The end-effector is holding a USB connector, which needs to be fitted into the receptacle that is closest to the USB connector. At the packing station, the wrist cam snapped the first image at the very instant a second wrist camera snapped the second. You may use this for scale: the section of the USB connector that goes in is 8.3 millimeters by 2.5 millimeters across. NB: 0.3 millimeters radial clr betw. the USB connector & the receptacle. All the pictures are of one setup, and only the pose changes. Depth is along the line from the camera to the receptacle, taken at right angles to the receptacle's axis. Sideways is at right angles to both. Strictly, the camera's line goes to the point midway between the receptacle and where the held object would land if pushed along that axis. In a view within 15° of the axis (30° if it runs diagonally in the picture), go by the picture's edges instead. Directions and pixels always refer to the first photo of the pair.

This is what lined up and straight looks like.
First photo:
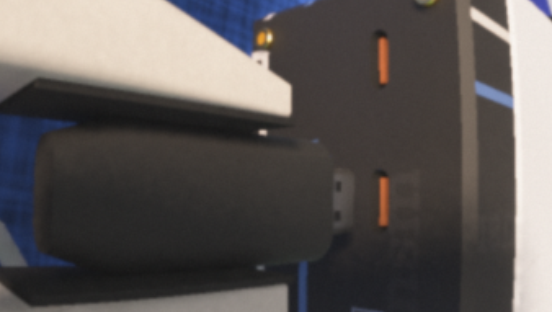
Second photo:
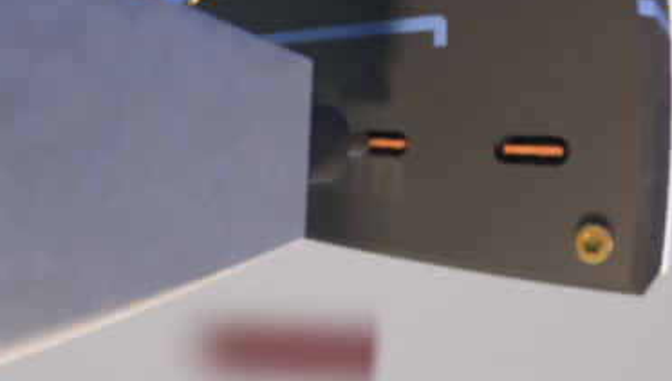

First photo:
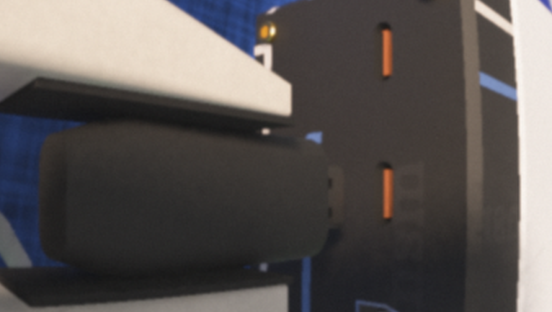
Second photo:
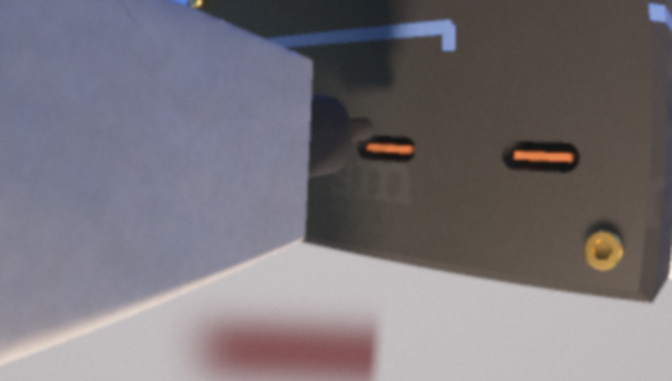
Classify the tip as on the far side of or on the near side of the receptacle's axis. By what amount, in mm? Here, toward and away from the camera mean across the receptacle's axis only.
Far side, 2.4 mm
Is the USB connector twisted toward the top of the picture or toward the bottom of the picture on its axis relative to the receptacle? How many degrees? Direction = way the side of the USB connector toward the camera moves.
0.0 degrees
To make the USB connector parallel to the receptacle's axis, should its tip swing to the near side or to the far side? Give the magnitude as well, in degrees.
Near side, 6.0 degrees
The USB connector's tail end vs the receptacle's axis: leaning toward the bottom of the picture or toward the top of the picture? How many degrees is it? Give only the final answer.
Down, 1.0 degrees
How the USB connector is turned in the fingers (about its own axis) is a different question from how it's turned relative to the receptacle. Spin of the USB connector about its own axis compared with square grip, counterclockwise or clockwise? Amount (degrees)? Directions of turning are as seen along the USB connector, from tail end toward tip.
Counterclockwise, 0.1 degrees
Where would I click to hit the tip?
x=336, y=197
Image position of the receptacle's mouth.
x=383, y=193
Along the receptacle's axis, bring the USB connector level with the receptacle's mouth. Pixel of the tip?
x=369, y=198
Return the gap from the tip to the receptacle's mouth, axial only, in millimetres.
7.1 mm

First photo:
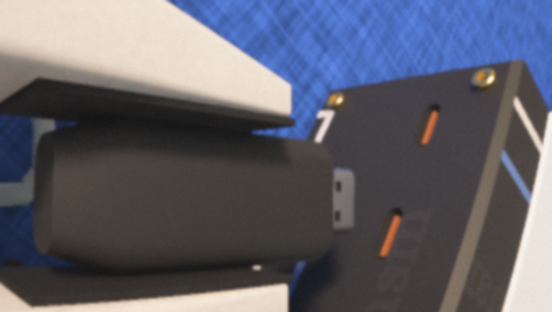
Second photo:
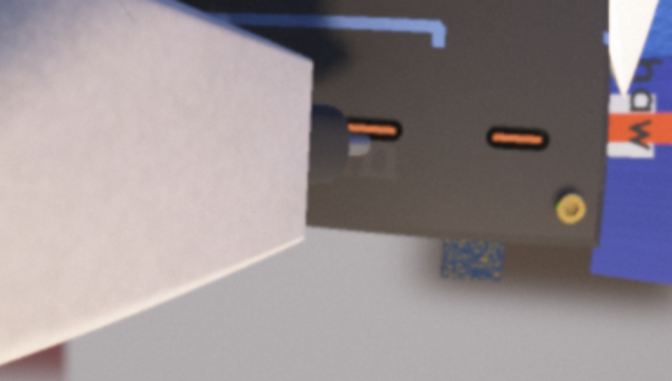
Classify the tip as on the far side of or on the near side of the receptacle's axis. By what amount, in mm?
Near side, 2.8 mm
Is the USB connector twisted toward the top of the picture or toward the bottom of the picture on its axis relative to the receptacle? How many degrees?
Up, 1.3 degrees
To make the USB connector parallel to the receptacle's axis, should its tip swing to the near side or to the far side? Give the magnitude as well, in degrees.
Near side, 18.8 degrees
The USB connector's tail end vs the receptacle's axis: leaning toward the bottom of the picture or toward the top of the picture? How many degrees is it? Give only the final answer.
Down, 25.4 degrees
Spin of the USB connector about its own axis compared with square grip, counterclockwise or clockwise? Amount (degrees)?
0.0 degrees
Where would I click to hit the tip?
x=347, y=201
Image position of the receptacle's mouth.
x=386, y=233
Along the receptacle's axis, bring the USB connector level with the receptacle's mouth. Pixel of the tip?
x=394, y=244
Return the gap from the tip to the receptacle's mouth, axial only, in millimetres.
12.1 mm

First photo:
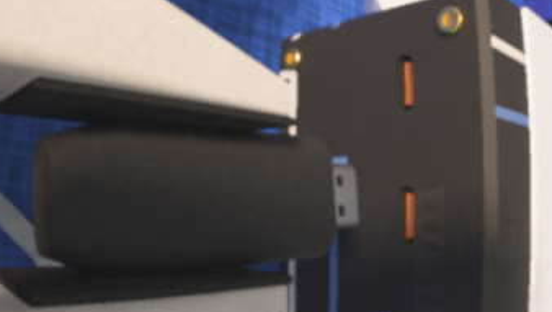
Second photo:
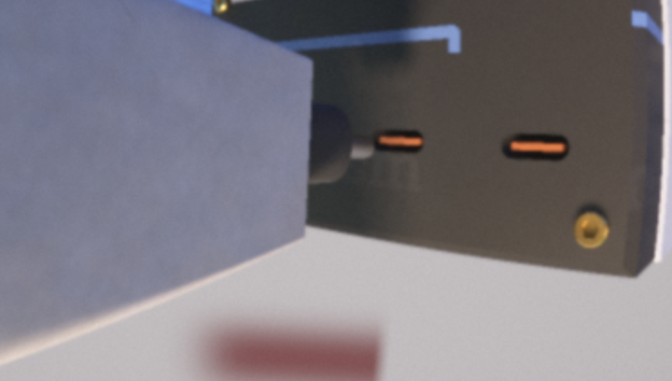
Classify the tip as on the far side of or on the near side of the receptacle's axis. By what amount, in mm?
Near side, 1.1 mm
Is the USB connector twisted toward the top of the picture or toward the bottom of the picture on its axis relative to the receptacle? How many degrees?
Up, 4.7 degrees
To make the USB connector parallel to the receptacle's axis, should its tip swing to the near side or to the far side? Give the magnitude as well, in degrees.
Far side, 0.9 degrees
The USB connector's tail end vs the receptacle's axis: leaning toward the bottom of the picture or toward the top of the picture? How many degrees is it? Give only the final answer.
Down, 0.7 degrees
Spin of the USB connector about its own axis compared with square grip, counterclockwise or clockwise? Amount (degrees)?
Counterclockwise, 4.7 degrees
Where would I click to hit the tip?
x=350, y=196
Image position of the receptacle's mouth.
x=406, y=215
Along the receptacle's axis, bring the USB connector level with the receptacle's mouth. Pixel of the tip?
x=411, y=196
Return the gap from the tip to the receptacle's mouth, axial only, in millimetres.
14.1 mm
